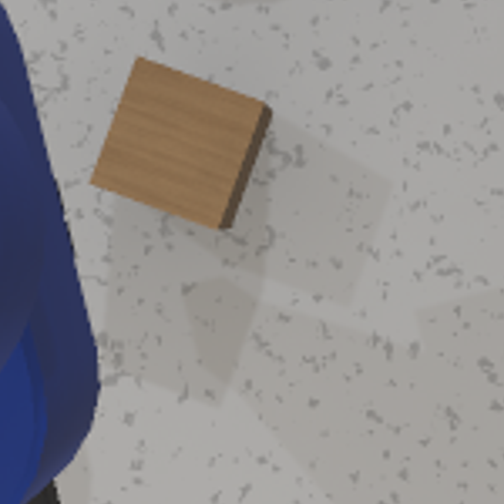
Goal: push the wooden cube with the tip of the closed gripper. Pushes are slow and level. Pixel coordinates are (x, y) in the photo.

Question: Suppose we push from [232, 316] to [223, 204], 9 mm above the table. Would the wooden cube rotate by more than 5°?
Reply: Yes
